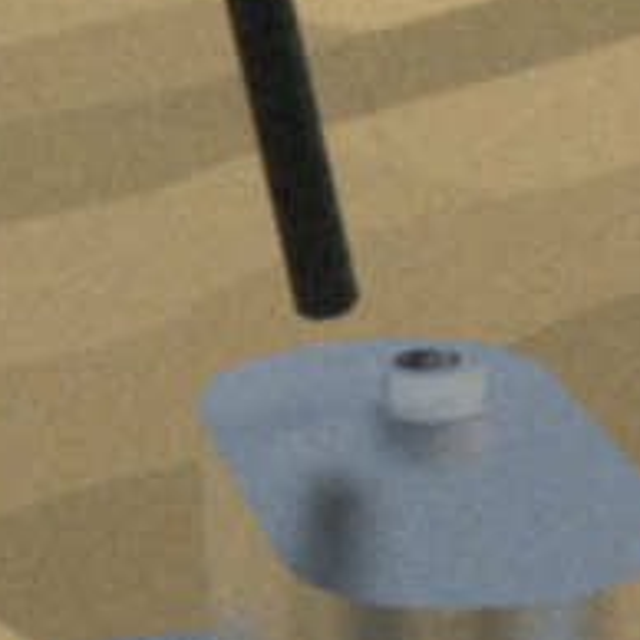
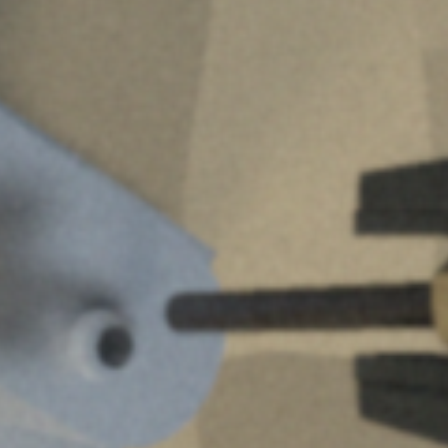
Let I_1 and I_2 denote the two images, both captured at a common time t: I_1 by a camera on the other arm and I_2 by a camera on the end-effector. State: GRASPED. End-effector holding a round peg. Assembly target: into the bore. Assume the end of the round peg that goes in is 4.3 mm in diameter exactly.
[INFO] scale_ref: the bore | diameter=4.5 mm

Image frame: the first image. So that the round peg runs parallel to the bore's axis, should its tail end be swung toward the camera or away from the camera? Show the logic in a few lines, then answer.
If it were straight, the round peg would be seen about 72° from end-on
It's seen about 76° from end-on
Its tail end leans 76 - 72 = 4° away from the camera, so its tip points toward the camera
Final answer: toward
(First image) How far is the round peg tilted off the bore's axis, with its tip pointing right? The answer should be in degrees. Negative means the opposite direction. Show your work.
Tip at (329, 313)
20 mm back along its center line: (263, 18)
If it were straight, that would be at (312, 15)
The difference has a component of 49.5 px left
At about 15.67 px/mm, that's 49.5 / 15.67 = 3.2 mm
Its tail end leans asin(3.2 / 20) = 9° that way, so its tip points right
Final answer: +9
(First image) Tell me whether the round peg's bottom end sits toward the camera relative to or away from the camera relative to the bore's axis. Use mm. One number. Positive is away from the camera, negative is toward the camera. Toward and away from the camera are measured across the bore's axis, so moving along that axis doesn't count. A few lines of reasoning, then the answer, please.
The first image: tip at (329, 313), bore at (426, 359)
The second image: tip at (175, 313), bore at (114, 346)
Let g be the gap along the axis, d the offset away from the first image's camera, and s the offset to the right in the first image
s ≈ -6.1 mm
In the first image it looks 3.3 mm out along the axis: 0.95 g + 0.32 d = 3.3
In the second image it looks -4.2 mm across the axis (down is positive): 0.55 d + 0.83 s = -4.2
Solving: g = 2.9 mm, d = 1.6 mm
Final answer: +1.6
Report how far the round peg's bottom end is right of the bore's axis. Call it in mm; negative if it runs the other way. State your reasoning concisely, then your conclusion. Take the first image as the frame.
Tip at (329, 313), bore at (426, 359)
Gap along the axis ≈ 3.0 mm
Pushed straight in, it lands at (332, 356)
Its miss has a component of 94.2 px left
Scale that way ≈ 15.37 px/mm
Offset = 94.2 / 15.37 = 6.1 mm
Final answer: -6.1
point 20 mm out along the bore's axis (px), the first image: (411, 61)
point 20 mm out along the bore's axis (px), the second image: (235, 362)
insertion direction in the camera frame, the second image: [-0.42, 0.00, 0.91]
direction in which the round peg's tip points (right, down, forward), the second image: [-0.56, 0.07, 0.83]
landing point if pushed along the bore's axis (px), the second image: (159, 311)
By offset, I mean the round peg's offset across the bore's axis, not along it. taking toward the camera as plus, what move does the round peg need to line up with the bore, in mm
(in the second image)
+4.9 mm
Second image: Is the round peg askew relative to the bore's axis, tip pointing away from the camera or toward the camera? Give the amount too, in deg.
8° toward
